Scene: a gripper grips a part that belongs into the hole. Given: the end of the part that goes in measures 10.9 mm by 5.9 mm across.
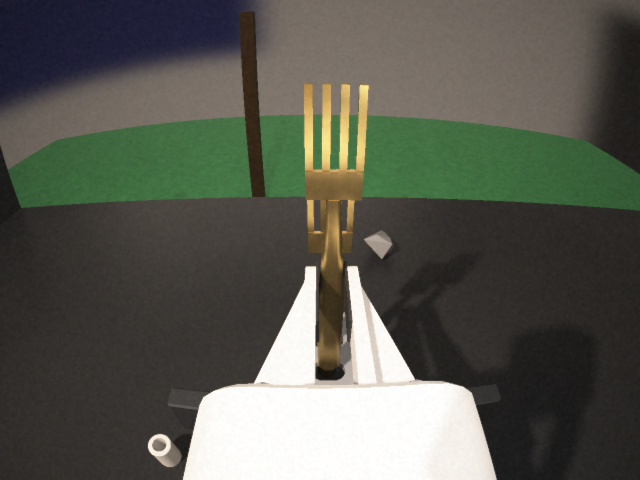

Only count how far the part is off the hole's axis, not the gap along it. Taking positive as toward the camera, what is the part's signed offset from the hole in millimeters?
-1.8 mm
